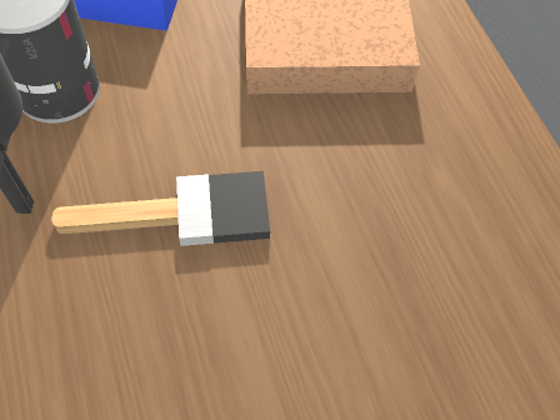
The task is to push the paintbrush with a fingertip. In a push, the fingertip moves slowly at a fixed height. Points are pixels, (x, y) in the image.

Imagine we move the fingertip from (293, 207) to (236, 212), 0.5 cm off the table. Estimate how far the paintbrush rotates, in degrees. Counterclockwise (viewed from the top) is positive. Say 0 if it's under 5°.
0
